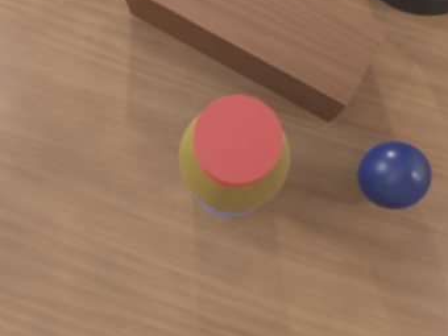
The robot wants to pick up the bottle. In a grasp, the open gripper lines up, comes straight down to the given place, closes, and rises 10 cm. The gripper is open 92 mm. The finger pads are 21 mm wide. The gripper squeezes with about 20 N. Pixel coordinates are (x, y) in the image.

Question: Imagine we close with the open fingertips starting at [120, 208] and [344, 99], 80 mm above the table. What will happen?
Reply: It's held firmly, and lifts cleanly.
